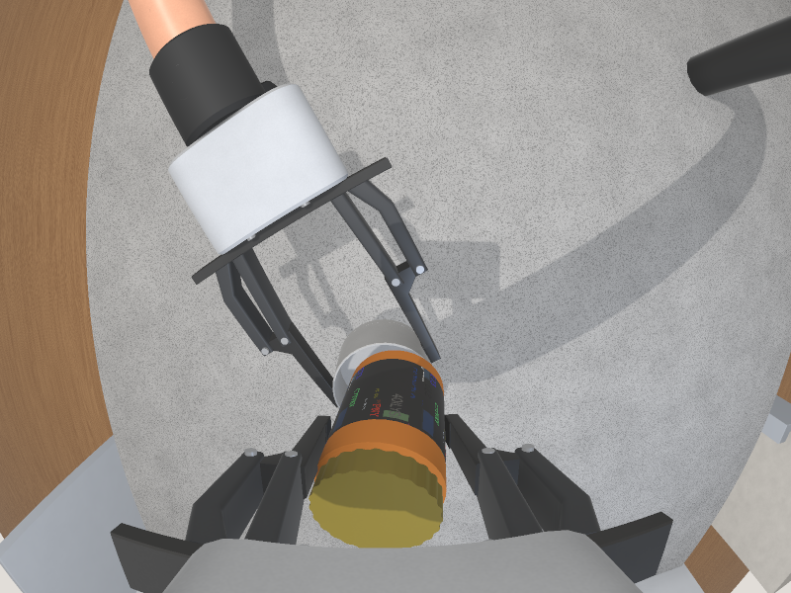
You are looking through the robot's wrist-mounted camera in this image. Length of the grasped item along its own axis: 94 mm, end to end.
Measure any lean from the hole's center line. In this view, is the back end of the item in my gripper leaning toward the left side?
Yes

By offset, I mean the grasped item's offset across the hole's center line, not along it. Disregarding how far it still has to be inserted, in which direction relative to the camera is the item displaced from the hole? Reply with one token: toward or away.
toward

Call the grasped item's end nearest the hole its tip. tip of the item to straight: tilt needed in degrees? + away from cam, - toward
+2°

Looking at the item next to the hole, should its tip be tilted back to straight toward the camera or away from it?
Its tip should be tilted back away from the camera.

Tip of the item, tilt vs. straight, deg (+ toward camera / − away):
2°

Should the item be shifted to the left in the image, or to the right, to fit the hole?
It should be shifted to the left.

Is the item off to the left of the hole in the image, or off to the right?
It's off to the right.

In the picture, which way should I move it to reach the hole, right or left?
left
